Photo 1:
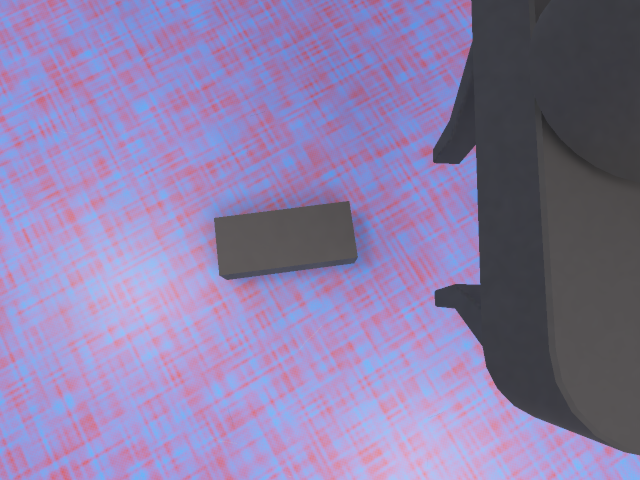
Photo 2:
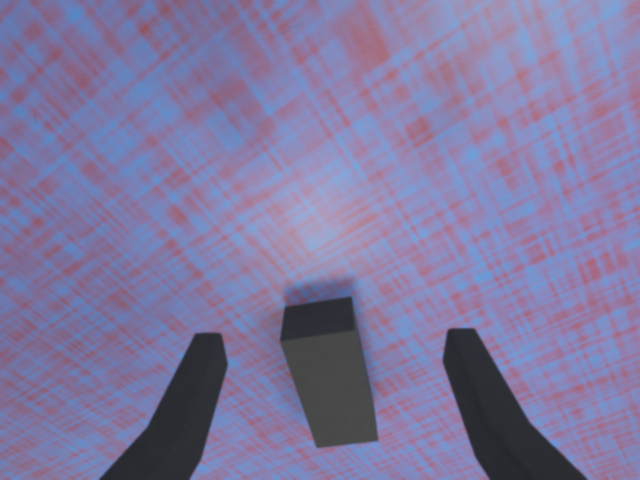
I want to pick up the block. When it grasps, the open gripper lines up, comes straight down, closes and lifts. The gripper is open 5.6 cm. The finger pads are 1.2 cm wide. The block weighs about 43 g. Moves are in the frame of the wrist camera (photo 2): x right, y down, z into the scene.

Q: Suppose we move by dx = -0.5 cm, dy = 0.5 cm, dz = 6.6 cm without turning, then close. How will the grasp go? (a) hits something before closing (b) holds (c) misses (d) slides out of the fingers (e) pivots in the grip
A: b

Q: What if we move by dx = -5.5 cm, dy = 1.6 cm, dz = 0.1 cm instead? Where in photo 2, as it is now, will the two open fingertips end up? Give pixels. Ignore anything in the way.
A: (12, 410) and (227, 407)

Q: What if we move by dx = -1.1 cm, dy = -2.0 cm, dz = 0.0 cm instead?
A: (183, 274) and (401, 269)

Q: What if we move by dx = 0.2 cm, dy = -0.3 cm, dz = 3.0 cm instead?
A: (251, 314) and (420, 311)
